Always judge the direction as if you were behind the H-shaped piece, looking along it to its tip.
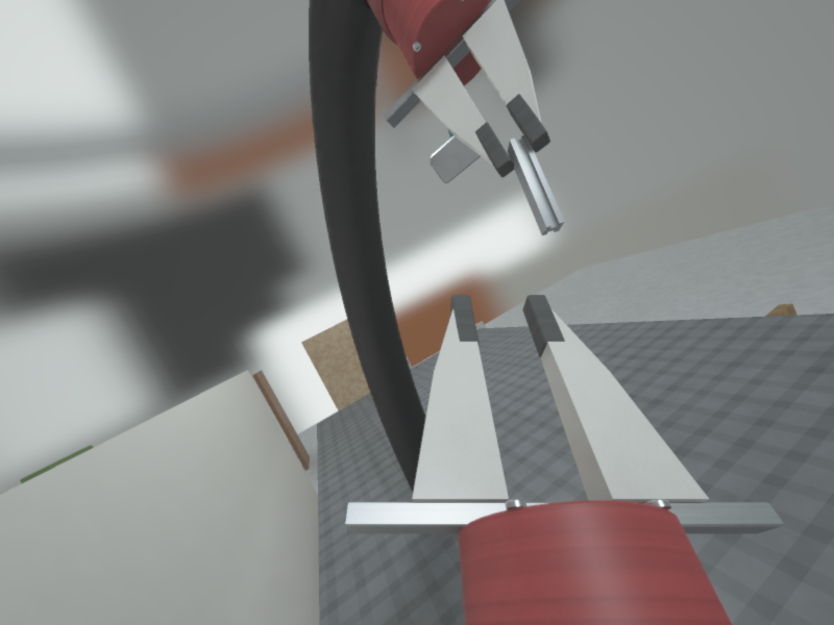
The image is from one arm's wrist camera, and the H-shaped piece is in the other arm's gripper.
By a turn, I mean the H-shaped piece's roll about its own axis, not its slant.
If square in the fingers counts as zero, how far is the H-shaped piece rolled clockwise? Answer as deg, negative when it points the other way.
-27.2
